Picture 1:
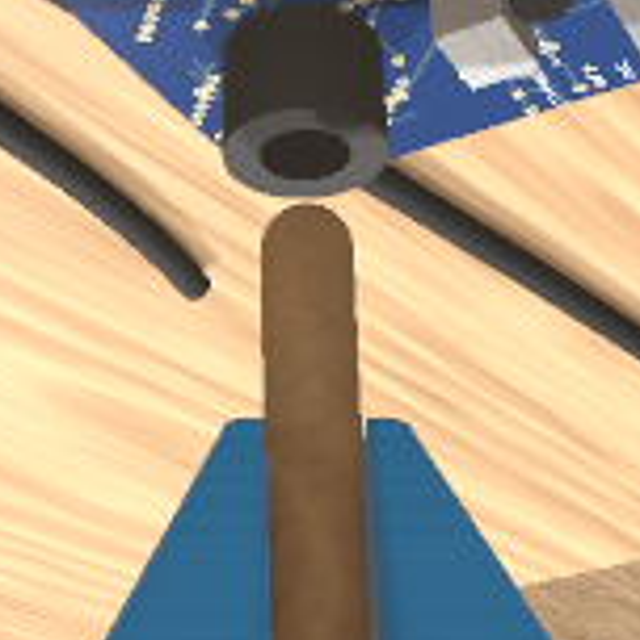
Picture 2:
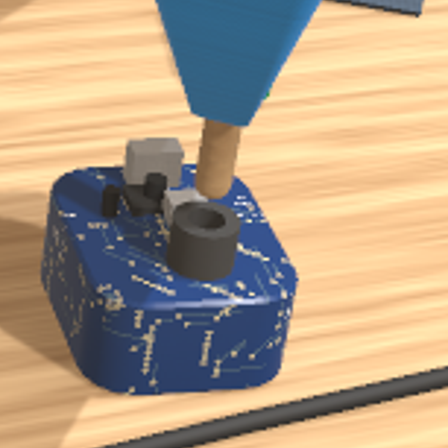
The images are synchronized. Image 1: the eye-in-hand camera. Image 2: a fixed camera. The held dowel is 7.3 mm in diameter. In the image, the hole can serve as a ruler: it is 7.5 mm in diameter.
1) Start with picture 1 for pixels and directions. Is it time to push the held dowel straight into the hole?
Yes. It's lined up and straight, so push it straight in.
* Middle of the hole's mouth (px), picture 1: (305, 155)
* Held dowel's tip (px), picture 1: (305, 210)
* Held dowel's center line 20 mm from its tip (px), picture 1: (312, 442)
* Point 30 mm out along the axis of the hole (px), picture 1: (315, 503)
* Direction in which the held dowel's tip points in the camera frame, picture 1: [0.00, -0.89, 0.45]
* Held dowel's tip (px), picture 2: (210, 196)
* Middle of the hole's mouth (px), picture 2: (206, 218)
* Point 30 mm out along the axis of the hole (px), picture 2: (229, 84)
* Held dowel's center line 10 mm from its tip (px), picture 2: (218, 152)
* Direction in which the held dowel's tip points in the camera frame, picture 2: [-0.10, 0.83, 0.54]
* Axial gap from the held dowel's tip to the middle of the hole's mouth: 5 mm
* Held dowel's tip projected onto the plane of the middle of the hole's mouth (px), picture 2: (206, 219)
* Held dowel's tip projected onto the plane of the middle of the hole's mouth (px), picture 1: (304, 155)
